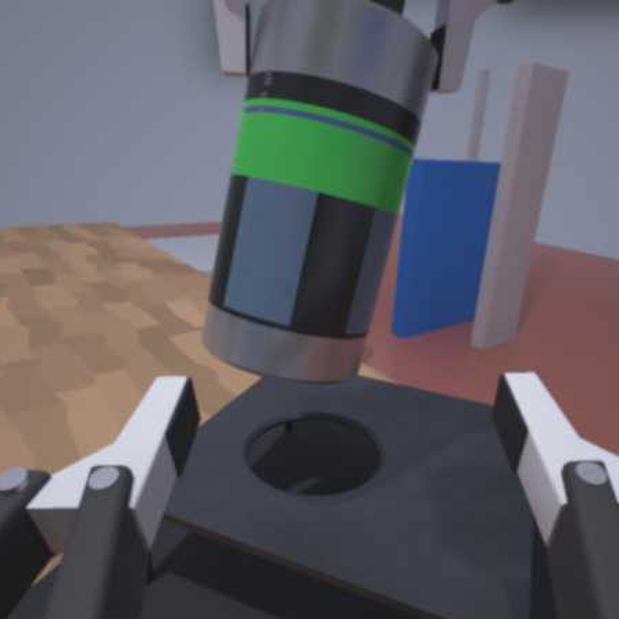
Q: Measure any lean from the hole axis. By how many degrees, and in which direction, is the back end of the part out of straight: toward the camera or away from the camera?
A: 9°, away from the camera
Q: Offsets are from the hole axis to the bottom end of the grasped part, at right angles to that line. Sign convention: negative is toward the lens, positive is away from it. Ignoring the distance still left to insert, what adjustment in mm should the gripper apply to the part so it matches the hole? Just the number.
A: 20.1
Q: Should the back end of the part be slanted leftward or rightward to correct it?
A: It should be slanted leftward.
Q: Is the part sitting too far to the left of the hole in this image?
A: Yes
